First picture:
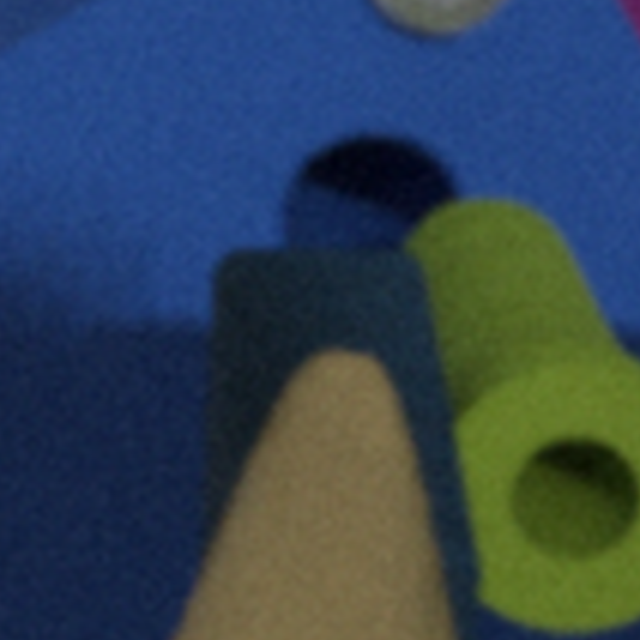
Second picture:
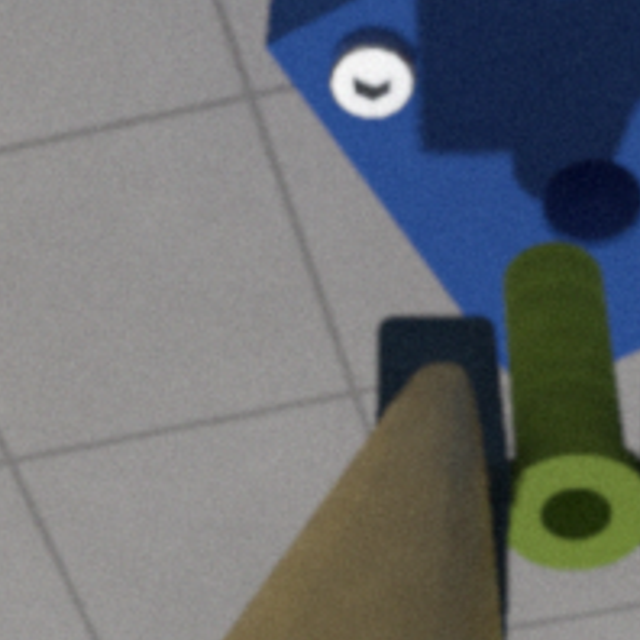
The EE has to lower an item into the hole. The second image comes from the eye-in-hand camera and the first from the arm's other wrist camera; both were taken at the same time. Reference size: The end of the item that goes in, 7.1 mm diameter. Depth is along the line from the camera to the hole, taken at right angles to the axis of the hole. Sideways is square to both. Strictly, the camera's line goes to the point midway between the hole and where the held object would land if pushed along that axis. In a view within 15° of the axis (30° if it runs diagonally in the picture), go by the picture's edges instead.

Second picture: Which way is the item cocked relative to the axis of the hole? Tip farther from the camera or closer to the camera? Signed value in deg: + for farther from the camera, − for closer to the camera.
0.0
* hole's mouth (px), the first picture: (372, 223)
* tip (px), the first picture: (485, 283)
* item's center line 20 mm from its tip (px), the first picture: (563, 469)
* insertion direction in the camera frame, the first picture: [0.06, -0.20, 0.98]
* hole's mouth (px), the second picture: (593, 204)
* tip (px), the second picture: (552, 281)
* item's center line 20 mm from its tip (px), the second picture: (572, 483)
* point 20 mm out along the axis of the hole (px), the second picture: (619, 384)
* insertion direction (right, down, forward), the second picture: [0.00, -0.52, 0.85]
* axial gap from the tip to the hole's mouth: 9 mm
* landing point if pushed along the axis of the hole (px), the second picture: (545, 208)
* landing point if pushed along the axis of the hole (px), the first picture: (458, 216)
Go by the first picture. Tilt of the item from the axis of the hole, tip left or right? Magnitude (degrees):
left, 0.3 degrees
